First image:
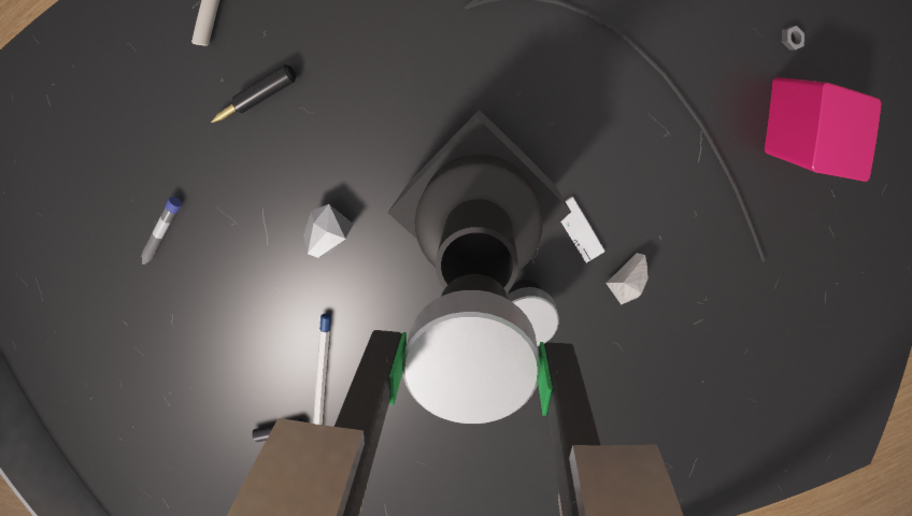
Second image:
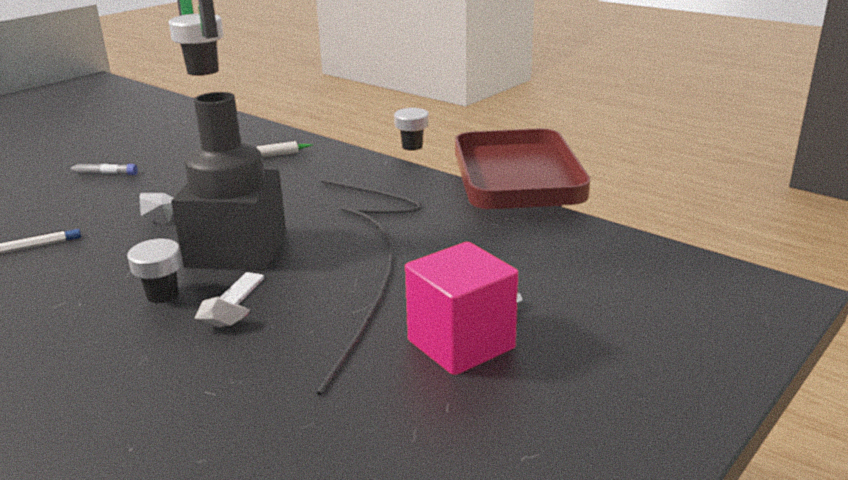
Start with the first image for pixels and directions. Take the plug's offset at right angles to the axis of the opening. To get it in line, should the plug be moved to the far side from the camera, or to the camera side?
To the camera side, 6.1 mm.
